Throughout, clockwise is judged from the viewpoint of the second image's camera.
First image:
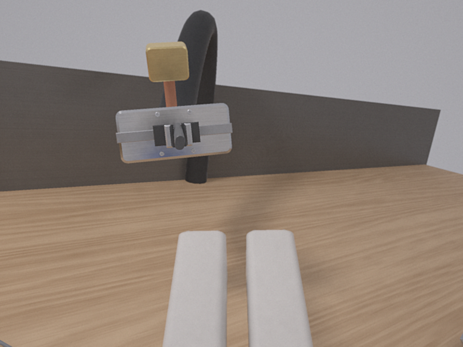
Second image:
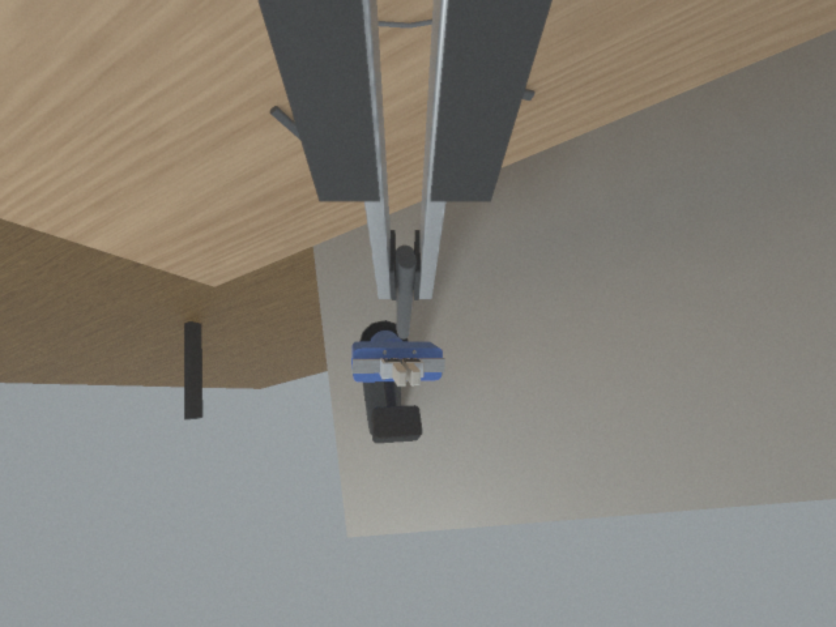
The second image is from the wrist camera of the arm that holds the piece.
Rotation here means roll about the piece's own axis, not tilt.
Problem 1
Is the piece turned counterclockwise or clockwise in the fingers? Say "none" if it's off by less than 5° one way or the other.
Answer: Counterclockwise
